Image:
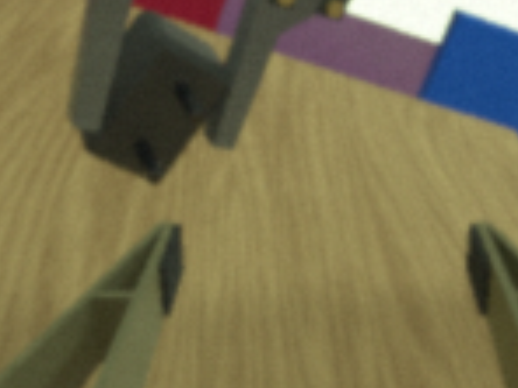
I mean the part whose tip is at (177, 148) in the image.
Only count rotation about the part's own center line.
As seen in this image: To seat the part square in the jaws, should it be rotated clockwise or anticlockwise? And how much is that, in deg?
17° anticlockwise
